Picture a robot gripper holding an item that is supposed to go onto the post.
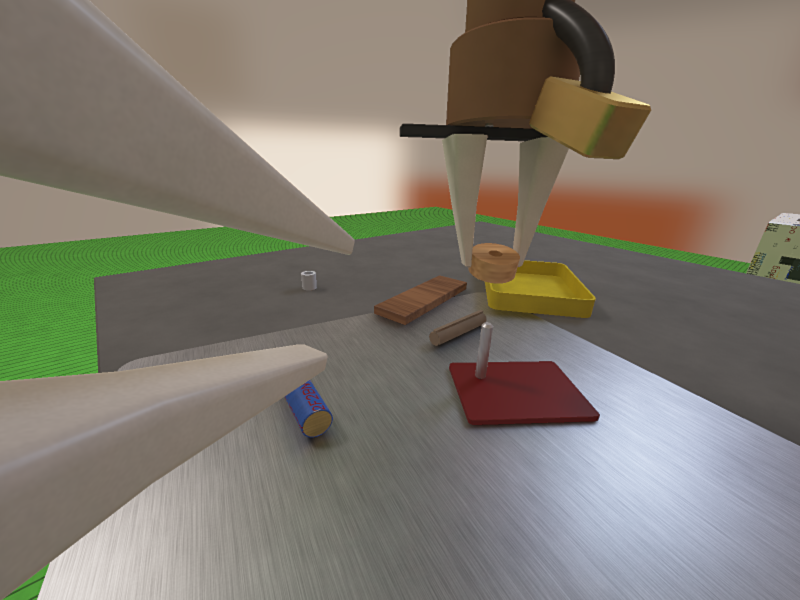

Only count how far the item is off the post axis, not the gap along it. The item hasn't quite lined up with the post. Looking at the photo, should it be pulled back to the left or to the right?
It should be pulled back to the right.

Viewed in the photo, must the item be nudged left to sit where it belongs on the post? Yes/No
No

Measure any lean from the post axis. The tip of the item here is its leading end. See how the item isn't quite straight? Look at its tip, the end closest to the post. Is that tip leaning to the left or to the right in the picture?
Left

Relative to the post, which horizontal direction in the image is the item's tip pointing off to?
Left

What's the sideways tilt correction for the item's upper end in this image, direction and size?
Left, 4.4°

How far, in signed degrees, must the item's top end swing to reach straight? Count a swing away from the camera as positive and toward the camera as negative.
+10.9°

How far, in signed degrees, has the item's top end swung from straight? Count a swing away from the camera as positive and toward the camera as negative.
-10.9°
